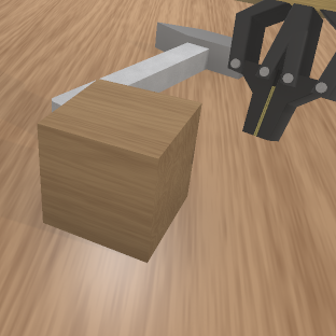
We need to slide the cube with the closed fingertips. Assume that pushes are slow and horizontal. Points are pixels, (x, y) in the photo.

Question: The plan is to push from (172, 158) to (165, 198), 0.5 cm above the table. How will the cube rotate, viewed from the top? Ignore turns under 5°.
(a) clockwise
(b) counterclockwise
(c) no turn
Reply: a

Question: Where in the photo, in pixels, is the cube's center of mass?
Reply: (121, 163)
